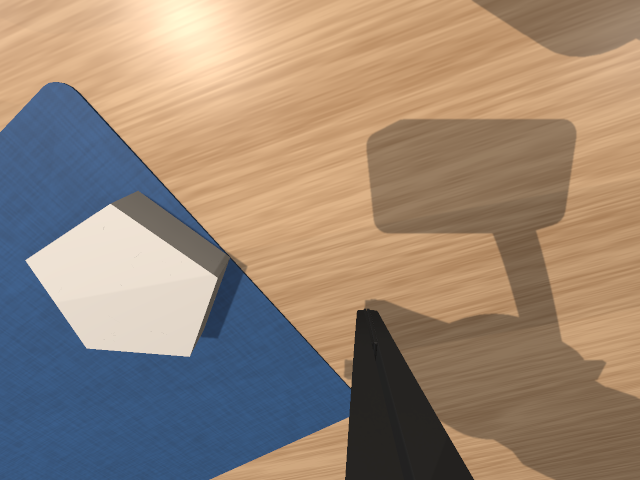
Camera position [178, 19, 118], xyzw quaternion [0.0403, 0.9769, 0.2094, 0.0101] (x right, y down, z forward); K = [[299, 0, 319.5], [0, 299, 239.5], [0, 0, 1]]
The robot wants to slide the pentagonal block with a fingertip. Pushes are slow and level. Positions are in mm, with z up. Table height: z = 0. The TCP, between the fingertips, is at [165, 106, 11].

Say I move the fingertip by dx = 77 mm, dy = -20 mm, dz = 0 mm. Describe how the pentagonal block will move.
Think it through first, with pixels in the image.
The push goes from [365, 317] to [185, 292].
In the image, it goes mostly left.
The center of mass is at [139, 282].
The push's line passes through the center of mass.
Pushing left, through the center of mass, slides it with almost no turn.
Answer: It slides along with almost no turn.

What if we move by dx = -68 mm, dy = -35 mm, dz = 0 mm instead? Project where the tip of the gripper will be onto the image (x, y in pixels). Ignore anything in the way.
[538, 234]

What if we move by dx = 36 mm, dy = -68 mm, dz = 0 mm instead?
[259, 170]

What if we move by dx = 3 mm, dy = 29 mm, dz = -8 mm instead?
[358, 354]

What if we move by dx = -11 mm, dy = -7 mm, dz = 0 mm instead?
[391, 303]
